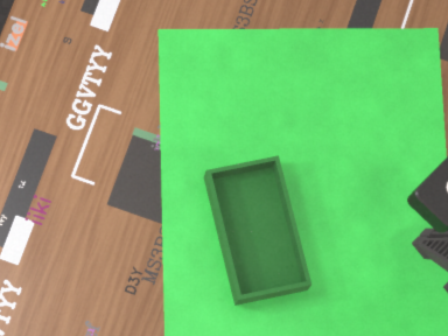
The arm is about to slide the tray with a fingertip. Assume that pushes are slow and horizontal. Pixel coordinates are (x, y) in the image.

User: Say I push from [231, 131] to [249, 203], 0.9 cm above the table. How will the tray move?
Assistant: It slides along with almost no turn.
